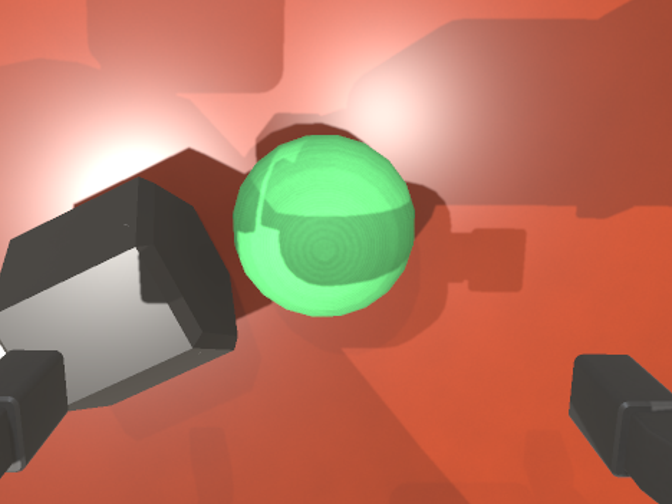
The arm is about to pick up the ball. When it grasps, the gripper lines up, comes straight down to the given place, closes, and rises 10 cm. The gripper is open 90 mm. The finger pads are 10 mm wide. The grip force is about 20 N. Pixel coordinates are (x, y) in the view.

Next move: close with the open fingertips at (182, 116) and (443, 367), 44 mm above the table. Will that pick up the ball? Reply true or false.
false
